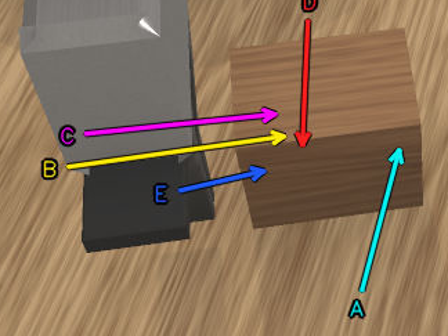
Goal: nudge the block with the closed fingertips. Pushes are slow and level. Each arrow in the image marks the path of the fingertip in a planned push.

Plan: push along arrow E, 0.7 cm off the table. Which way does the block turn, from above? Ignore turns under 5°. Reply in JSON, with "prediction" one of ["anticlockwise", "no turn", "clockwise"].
{"prediction": "no turn"}
